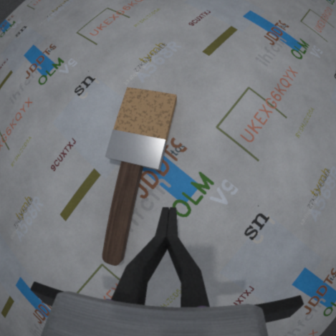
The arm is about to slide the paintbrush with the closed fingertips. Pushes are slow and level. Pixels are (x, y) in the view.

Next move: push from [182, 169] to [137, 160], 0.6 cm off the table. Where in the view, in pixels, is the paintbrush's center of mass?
[133, 158]

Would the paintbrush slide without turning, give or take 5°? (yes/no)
yes
